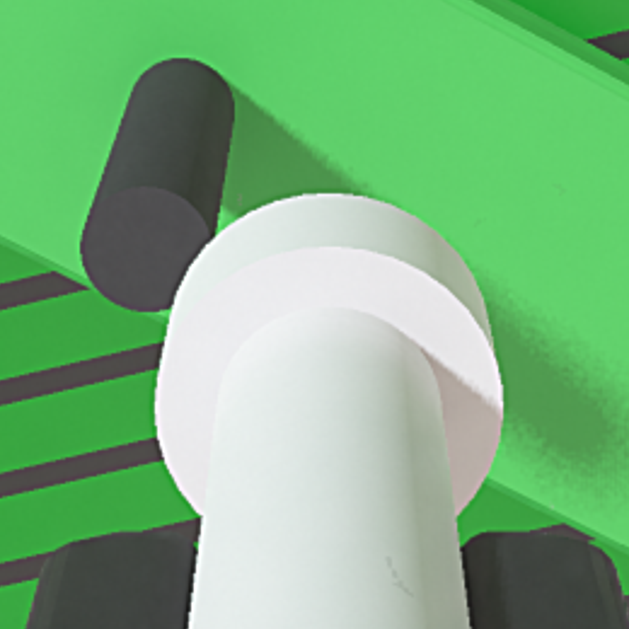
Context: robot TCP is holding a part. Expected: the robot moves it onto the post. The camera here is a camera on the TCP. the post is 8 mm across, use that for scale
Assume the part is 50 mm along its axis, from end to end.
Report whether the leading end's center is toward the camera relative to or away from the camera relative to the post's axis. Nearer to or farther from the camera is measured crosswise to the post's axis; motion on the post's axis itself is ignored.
Toward
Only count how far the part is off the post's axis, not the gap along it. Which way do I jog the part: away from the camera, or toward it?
away
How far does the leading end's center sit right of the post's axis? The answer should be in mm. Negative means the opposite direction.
11
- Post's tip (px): [146, 250]
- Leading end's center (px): [329, 345]
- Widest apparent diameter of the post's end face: 133 px
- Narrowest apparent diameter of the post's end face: 124 px
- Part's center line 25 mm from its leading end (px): [329, 578]
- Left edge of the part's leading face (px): [169, 324]
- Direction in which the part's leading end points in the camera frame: [0.00, -0.36, 0.93]
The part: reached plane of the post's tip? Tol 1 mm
No
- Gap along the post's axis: 23 mm
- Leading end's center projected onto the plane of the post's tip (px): [329, 205]
